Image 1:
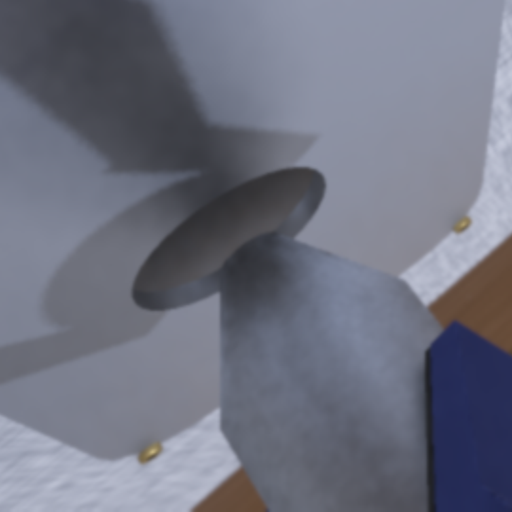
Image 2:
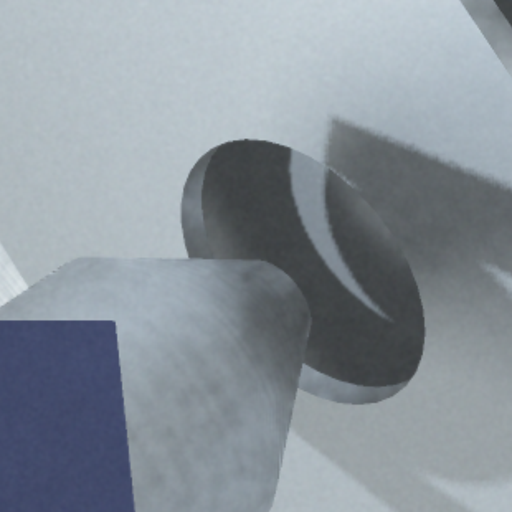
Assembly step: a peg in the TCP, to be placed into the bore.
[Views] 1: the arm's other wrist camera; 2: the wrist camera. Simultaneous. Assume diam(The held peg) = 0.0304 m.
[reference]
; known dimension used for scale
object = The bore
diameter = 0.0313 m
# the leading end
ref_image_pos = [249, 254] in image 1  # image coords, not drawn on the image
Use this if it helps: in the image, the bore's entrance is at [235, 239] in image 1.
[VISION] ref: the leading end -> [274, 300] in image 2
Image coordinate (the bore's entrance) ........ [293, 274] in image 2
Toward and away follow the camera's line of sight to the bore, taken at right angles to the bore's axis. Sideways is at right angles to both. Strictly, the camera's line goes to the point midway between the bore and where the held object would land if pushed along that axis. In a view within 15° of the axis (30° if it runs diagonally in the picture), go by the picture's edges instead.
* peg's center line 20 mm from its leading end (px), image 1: [327, 366]
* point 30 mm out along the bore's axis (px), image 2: [93, 429]
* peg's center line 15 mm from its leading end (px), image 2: [175, 377]
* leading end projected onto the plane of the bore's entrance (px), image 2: [296, 283]
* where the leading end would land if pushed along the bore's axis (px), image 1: [236, 235]

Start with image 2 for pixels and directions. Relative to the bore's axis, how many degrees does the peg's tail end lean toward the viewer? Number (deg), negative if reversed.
-2

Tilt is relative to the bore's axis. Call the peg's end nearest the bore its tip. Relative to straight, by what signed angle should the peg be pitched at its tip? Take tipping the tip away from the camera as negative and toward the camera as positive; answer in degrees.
-2°

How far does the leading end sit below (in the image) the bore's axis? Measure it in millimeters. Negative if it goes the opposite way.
0.9
